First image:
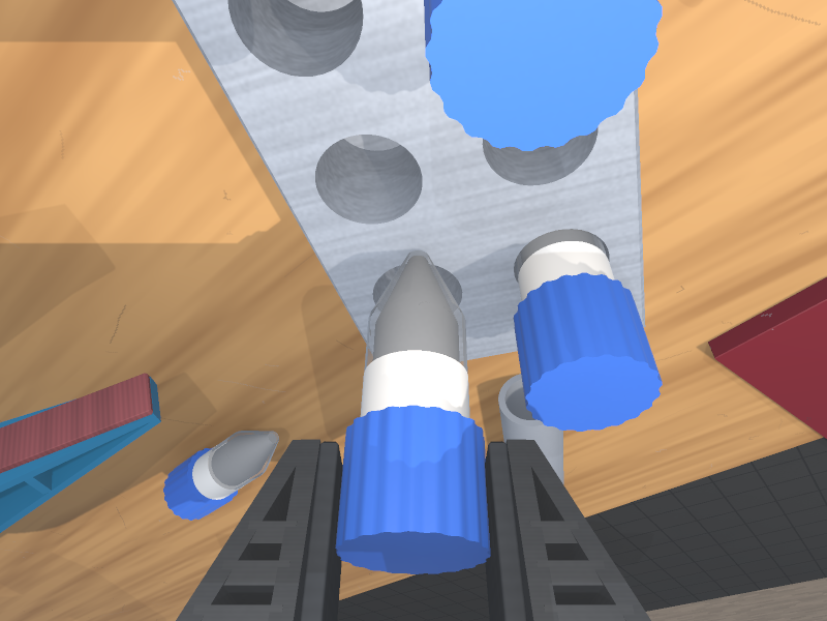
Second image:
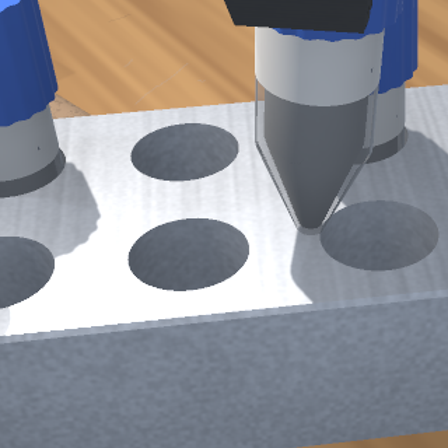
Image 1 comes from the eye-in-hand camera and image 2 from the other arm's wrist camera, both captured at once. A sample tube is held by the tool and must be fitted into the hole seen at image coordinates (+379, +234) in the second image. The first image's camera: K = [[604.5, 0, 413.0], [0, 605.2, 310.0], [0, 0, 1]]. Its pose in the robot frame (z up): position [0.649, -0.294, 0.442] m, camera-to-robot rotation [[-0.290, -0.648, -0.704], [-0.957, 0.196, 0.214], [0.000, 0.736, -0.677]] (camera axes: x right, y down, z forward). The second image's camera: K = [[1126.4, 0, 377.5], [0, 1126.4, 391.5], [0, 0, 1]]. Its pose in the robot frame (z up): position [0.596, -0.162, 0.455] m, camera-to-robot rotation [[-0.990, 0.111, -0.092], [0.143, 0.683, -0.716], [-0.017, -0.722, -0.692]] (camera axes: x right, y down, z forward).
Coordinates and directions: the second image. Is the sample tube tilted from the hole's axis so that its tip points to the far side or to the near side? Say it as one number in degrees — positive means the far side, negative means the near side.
2

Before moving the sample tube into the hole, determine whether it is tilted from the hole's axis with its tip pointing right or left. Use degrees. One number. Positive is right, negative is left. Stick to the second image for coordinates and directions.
-6

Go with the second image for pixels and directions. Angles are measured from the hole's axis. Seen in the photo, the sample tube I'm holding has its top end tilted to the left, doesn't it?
No

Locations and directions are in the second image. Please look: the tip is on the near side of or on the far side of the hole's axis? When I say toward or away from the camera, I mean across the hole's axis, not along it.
Far side

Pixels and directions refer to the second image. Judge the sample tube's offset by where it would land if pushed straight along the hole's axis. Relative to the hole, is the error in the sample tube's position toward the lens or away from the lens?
Away from the lens

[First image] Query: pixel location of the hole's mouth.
(417, 295)

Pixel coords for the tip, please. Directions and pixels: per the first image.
(418, 257)

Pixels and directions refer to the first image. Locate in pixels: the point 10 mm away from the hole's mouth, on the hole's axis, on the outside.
(417, 342)

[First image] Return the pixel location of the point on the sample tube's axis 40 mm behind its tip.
(413, 522)

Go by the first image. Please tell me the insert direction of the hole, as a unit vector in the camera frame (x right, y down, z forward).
[0.00, -0.74, 0.68]

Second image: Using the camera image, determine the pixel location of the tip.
(310, 226)

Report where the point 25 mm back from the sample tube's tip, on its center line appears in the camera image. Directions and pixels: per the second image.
(319, 41)

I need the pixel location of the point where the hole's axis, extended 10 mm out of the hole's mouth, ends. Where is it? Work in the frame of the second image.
(377, 164)

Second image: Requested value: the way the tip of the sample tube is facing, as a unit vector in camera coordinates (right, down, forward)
[-0.08, 0.70, 0.71]

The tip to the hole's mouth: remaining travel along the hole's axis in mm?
0.3 mm

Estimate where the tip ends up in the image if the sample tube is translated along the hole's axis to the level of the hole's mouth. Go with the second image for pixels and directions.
(310, 228)

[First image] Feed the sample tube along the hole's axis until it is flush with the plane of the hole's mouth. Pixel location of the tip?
(418, 256)
